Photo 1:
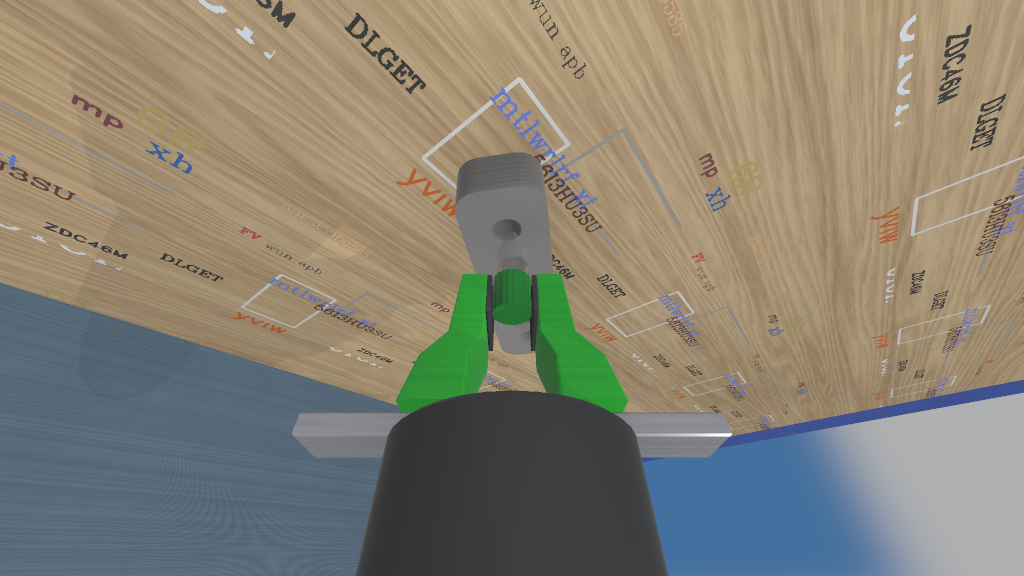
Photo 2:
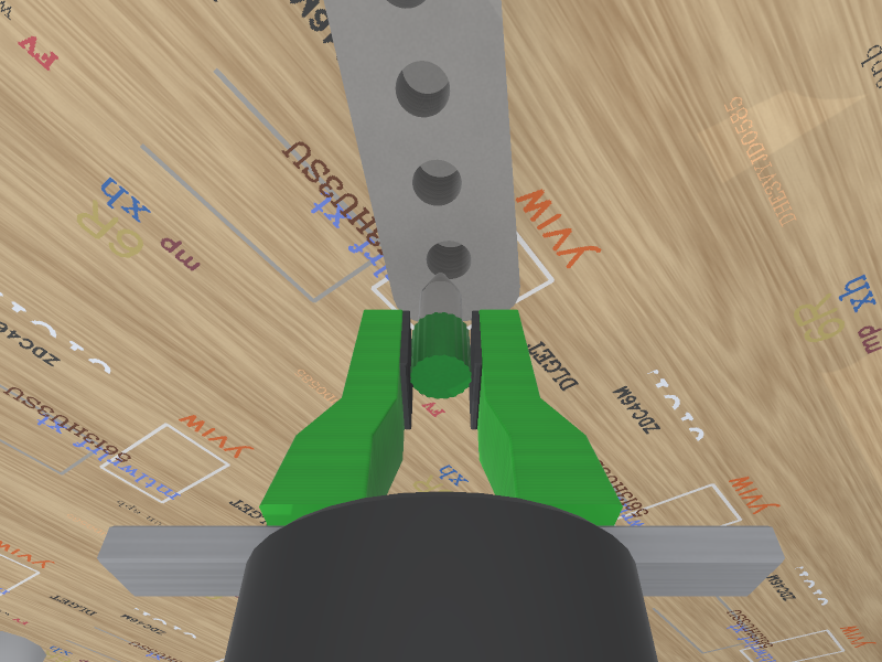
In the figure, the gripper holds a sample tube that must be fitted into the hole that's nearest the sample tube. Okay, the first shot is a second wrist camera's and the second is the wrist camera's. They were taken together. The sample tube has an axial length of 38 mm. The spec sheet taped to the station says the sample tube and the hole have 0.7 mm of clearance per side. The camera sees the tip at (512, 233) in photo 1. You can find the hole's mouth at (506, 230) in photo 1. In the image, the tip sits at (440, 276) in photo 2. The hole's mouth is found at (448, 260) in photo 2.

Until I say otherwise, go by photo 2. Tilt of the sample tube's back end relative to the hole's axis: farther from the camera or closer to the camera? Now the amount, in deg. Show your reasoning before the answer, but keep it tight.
If it were straight, the sample tube would be seen about 34° from end-on
It's seen about 35° from end-on
Its back end leans 35 - 34 = 1° farther from the camera, so its tip points closer to the camera
Answer: 1° farther

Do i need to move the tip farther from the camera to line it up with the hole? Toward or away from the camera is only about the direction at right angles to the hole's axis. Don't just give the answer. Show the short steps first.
Photo 2: tip at (440, 276), hole at (448, 260)
Photo 1: tip at (512, 233), hole at (506, 230)
Let g be the gap along the axis, d the offset away from photo 2's camera, and s the offset to the right in photo 2
s ≈ -2.0 mm
In photo 2 it looks 4.4 mm out along the axis: 0.54 g + 0.84 d + 0.01 s = 4.4
In photo 1 it looks 1.4 mm out along the axis: 0.7 g - 0.71 d - 0.05 s = 1.4
Solving: g = 4.4 mm, d = 2.5 mm
Answer: No
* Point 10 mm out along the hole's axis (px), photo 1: (507, 248)
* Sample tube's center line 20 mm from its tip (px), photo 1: (512, 273)
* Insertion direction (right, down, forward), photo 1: [-0.04, -0.80, 0.60]
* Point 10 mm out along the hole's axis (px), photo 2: (447, 281)
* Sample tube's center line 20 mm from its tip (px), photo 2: (440, 325)
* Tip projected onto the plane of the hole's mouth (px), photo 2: (441, 267)
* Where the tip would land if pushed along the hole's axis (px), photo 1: (511, 225)
